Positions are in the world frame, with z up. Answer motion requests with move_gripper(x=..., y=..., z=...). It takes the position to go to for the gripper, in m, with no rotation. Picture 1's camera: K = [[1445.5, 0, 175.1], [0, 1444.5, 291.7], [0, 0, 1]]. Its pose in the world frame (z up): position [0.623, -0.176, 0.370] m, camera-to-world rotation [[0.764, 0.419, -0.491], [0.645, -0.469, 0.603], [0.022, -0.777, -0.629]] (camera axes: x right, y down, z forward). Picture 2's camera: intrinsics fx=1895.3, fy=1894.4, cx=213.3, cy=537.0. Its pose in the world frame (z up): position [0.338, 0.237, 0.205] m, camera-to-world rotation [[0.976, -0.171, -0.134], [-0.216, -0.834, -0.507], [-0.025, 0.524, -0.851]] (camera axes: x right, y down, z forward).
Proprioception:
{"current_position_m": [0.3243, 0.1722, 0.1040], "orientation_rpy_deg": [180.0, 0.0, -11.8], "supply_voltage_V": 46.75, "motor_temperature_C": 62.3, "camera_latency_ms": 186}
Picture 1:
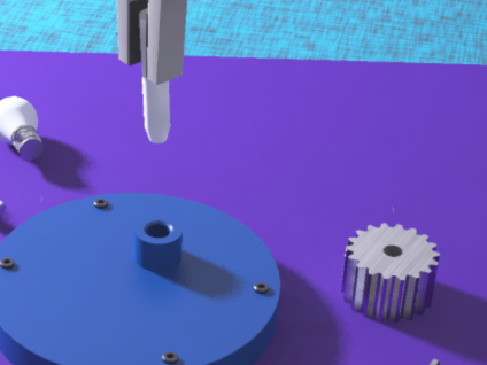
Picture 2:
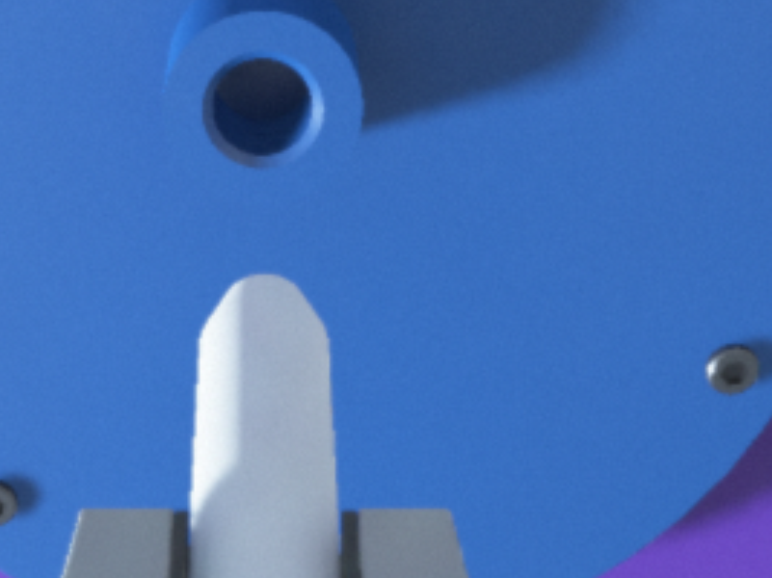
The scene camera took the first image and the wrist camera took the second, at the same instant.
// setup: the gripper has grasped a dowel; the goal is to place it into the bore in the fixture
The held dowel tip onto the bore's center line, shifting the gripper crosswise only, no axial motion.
move_gripper(x=0.3243, y=0.1734, z=0.1040)
